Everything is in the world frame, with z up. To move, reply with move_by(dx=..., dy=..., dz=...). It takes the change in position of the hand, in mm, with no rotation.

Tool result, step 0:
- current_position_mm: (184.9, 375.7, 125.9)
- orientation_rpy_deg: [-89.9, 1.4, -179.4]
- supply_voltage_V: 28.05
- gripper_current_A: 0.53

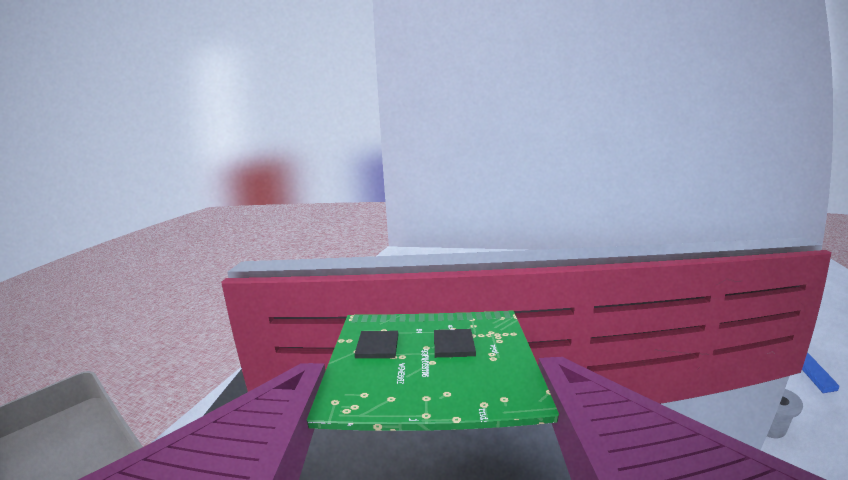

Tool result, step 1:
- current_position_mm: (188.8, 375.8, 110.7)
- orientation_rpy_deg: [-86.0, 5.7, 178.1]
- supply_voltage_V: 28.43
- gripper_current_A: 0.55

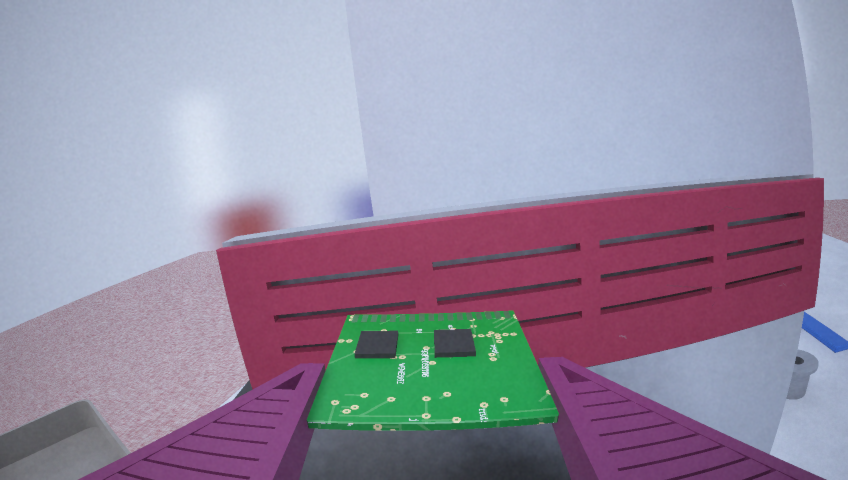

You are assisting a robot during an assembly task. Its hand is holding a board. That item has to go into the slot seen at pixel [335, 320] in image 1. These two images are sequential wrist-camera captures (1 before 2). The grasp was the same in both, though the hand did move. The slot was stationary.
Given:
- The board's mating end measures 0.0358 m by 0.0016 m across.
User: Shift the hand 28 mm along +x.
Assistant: move_by(dx=28.0, dy=0.0, dz=0.0)
